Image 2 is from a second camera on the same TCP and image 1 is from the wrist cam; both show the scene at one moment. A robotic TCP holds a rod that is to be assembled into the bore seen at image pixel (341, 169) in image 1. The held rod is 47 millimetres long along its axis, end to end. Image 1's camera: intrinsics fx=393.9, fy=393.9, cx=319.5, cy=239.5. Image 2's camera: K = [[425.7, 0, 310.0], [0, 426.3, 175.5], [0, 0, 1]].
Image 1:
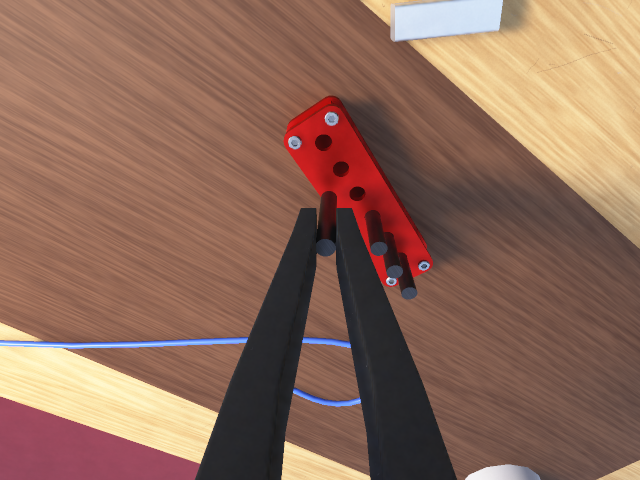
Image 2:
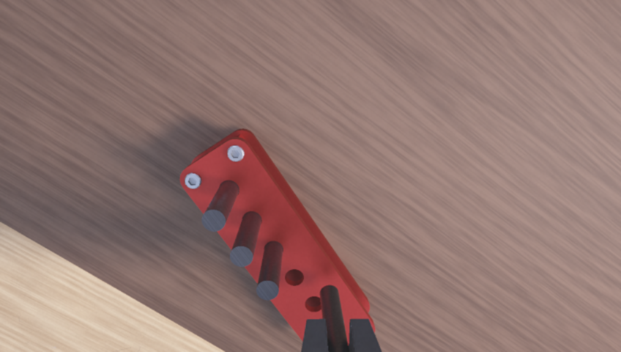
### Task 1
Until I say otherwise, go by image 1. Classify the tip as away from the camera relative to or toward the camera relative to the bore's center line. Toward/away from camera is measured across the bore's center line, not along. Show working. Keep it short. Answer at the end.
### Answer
Image 1: tip at (329, 198), bore at (341, 169)
Image 2: tip at (329, 293), bore at (314, 304)
Let g be the gap along the axis, d the offset away from image 1's camera, and s the offset to the right in image 1
s ≈ -6.5 mm
In image 1 it looks 13.3 mm out along the axis: 0.38 g + 0.92 d + 0.04 s = 13.3
In image 2 it looks -4.1 mm out along the axis: 0.57 g - 0.82 d + 0.02 s = -4.1
Solving: g = 8.9 mm, d = 11.0 mm
=> away
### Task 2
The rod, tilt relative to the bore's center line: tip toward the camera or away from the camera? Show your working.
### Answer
Tip at (329, 198)
30 mm back along its center line: (326, 227)
If it were straight, that would be at (329, 230)
The difference has a component of 3.0 px toward the camera
At about 2.05 px/mm, that's 3.0 / 2.05 = 1.5 mm
Its back end leans asin(1.5 / 30) = 3° that way, so its tip points away from the camera
=> away
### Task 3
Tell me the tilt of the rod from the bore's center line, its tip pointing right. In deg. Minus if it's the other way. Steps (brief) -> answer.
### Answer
Tip at (329, 198)
30 mm back along its center line: (326, 227)
If it were straight, that would be at (329, 230)
The difference has a component of 2.3 px left
At about 2.38 px/mm, that's 2.3 / 2.38 = 1.0 mm
Its back end leans asin(1.0 / 30) = 2° that way, so its tip points right
=> +2
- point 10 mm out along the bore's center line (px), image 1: (341, 177)
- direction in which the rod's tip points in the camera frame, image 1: [0.05, -0.50, 0.87]
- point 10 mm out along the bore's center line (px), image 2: (314, 318)
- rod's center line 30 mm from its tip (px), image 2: (336, 346)
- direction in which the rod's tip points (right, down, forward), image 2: [-0.05, -0.35, 0.94]
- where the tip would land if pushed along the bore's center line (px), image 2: (328, 281)
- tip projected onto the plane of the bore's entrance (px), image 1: (328, 190)
